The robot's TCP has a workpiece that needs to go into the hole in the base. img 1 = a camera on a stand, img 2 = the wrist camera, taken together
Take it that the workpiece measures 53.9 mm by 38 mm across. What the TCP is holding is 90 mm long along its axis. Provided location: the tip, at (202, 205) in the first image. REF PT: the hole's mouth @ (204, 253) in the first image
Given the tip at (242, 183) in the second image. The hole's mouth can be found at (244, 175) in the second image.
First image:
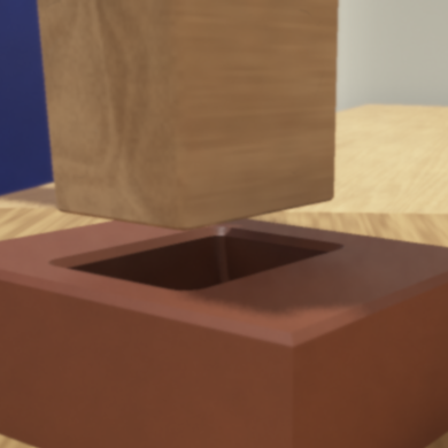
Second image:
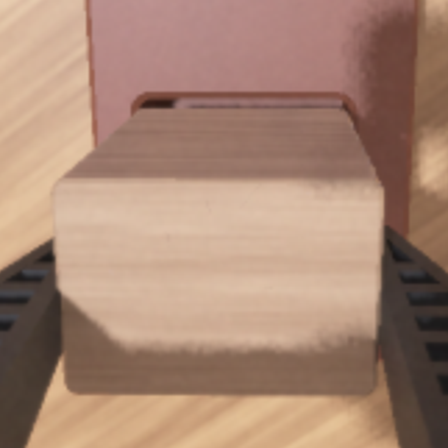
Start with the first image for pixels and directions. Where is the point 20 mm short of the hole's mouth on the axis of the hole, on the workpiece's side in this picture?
(201, 164)
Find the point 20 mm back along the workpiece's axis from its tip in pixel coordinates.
(199, 112)
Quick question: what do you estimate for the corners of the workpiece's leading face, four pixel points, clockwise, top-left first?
(56, 211), (216, 186), (334, 200), (184, 231)
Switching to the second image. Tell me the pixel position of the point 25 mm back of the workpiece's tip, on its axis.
(237, 205)
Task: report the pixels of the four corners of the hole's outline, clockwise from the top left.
(137, 99), (350, 100), (346, 247), (143, 246)
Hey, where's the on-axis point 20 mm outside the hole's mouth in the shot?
(240, 190)
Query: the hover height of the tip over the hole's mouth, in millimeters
11
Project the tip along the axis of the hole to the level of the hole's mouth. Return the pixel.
(244, 175)
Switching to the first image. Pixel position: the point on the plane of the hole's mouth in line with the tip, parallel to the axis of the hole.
(204, 253)
